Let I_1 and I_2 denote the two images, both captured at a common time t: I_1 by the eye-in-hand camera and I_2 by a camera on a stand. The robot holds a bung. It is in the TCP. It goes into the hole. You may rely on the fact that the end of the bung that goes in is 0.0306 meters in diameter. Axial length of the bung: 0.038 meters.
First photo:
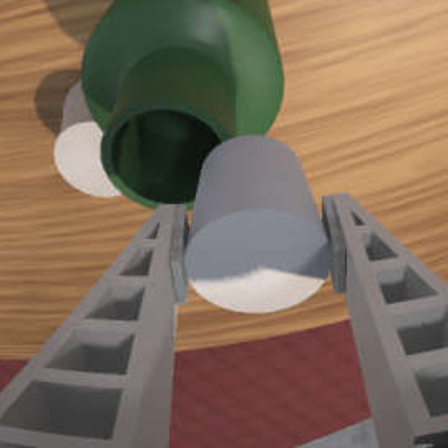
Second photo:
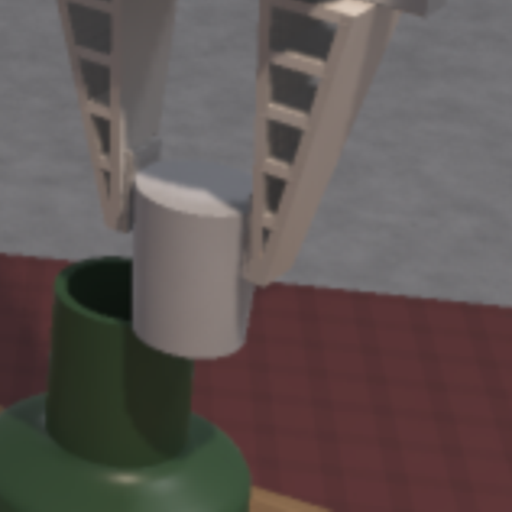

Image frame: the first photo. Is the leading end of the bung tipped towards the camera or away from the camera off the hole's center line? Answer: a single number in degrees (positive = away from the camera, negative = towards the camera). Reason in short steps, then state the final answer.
Leading end at (252, 177)
30 mm back along its center line: (256, 243)
If it were straight, that would be at (256, 244)
The difference has a component of 1.3 px towards the camera
At about 3.12 px/mm, that's 1.3 / 3.12 = 0.4 mm
Its tail end leans asin(0.4 / 30) = 1° that way, so its leading end points away from the camera
Final answer: 1
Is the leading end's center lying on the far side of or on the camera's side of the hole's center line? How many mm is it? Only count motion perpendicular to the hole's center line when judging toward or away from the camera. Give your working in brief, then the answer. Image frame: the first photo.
The first photo: leading end at (252, 177), hole at (167, 159)
The second photo: leading end at (188, 329), hole at (126, 290)
Let g be the gap along the axis, d the offset away from the first photo's camera, and s the offset to the right in the first photo
s ≈ 23.1 mm
In the first photo it looks 1.3 mm out along the axis: 0.54 g + 0.84 d - 0.11 s = 1.3
In the second photo it looks -7.7 mm out along the axis: 0.89 g - 0.36 d - 0.28 s = -7.7
Solving: g = 0.4 mm, d = 4.3 mm
Final answer: far side, 4.3 mm
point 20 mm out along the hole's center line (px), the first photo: (160, 200)
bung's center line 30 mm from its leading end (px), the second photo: (198, 218)
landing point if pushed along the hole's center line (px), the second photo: (188, 331)
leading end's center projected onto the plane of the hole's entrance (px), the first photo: (252, 176)
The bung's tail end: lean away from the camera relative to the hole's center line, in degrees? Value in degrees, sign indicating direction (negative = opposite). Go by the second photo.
1
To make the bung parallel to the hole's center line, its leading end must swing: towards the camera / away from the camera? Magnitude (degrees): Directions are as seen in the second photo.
away, 1°
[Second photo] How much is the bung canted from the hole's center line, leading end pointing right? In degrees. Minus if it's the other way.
0
